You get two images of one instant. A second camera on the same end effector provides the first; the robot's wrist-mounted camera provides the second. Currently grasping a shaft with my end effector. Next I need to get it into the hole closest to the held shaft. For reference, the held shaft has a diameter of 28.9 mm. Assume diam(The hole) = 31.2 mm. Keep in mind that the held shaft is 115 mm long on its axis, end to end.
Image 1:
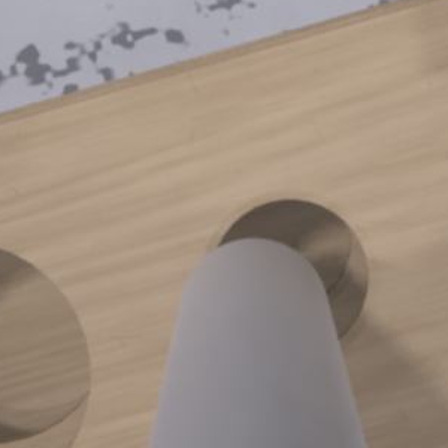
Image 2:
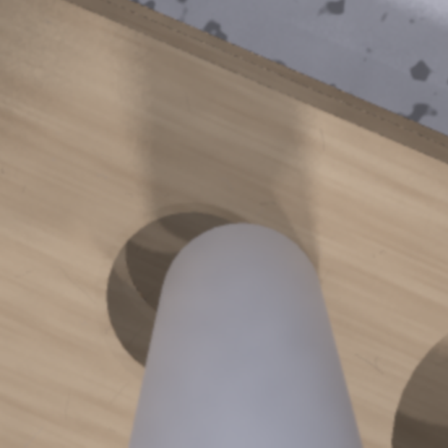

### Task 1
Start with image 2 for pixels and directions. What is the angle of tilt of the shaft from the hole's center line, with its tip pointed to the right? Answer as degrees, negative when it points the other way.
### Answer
-1
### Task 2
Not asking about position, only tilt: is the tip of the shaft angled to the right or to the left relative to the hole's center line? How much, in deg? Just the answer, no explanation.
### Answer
1 degree left
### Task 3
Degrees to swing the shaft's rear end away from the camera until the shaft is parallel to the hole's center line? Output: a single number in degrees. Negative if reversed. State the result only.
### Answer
0
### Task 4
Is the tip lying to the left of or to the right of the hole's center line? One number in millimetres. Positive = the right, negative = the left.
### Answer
+9
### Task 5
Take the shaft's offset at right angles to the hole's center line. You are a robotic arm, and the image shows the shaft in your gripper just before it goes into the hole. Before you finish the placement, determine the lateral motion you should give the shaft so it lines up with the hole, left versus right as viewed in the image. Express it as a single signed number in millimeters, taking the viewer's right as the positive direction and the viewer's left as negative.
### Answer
-9 mm
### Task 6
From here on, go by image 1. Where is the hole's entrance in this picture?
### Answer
(290, 279)
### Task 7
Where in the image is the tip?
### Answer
(254, 312)
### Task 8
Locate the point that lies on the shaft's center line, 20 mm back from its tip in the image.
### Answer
(255, 356)
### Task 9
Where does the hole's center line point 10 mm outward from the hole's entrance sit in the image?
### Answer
(293, 297)
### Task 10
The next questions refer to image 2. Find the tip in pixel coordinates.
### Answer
(241, 303)
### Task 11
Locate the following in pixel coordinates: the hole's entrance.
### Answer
(191, 299)
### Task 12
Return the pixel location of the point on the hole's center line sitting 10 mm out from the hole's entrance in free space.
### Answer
(187, 321)
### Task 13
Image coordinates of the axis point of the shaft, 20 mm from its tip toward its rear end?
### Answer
(242, 352)
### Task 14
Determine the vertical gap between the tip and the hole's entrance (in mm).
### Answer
2
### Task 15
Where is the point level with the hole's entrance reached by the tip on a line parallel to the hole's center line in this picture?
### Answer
(241, 299)
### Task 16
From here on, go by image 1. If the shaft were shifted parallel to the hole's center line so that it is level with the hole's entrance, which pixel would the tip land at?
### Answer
(253, 308)
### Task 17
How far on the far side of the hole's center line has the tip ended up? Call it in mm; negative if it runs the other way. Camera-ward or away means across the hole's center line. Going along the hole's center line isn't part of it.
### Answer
+5
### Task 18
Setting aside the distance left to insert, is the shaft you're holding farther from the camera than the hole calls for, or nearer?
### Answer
Farther
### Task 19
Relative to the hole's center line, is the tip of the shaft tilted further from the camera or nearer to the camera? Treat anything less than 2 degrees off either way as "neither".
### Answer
neither
